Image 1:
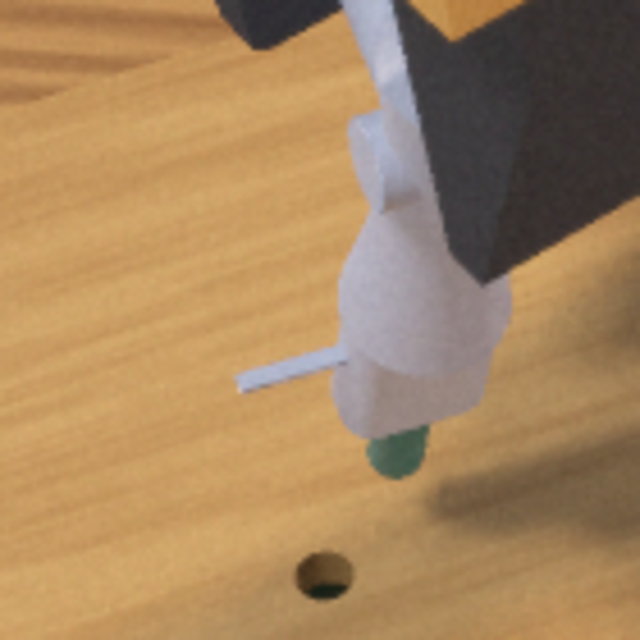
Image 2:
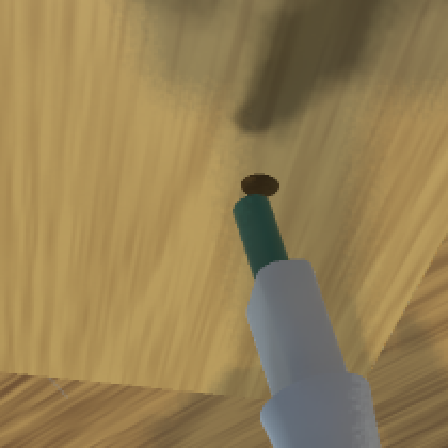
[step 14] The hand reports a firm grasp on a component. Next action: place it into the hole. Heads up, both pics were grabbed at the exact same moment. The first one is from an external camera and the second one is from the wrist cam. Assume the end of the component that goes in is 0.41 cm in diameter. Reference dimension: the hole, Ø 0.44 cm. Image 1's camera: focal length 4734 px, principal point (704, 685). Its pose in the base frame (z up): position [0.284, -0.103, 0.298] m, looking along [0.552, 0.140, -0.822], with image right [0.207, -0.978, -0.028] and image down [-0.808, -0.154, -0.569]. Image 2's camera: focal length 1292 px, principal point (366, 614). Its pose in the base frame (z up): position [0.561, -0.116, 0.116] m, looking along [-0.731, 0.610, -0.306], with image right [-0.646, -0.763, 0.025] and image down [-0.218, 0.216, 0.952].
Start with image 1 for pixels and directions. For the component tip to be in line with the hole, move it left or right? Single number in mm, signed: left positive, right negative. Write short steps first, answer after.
Tip at (395, 453), hole at (324, 575)
Gap along the axis ≈ 7.9 mm
Pushed straight in, it lands at (404, 520)
Its miss has a component of 86.8 px right
Scale that way ≈ 13.97 px/mm
Offset = 86.8 / 13.97 = 6.2 mm
So: 6.2
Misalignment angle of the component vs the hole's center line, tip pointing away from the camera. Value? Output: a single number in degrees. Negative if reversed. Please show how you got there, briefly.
If it were straight, the component would be seen about 38° from end-on
It's seen about 25° from end-on
Its back end leans 38 - 25 = 13° toward the camera, so its tip points away from the camera
So: 13
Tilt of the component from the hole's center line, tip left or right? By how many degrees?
Left, 8 degrees
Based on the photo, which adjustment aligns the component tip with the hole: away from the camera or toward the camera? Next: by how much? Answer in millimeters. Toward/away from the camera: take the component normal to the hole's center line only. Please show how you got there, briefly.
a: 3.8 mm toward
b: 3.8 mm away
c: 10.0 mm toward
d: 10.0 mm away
Image 1: tip at (395, 453), hole at (324, 575)
Image 2: tip at (250, 206), hole at (260, 186)
Let g be the gap along the axis, d the offset away from image 1's camera, and s the offset to the right in image 1
s ≈ 6.2 mm
In image 1 it looks 7.7 mm out along the axis: 0.6 g + 0.8 d - 0.01 s = 7.7
In image 2 it looks 2.1 mm out along the axis: 0.81 g - 0.24 d - 0.54 s = 2.1
Solving: g = 7.9 mm, d = 3.8 mm
So: a
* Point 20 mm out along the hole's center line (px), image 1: (296, 402)
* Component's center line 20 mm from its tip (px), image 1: (419, 327)
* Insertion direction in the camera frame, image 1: [0.03, 0.57, 0.82]
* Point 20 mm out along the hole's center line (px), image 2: (259, 342)
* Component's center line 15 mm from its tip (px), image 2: (289, 325)
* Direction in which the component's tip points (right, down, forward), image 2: [-0.29, -0.91, 0.30]
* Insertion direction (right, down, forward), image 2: [-0.02, -0.95, 0.31]
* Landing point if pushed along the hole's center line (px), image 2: (251, 144)
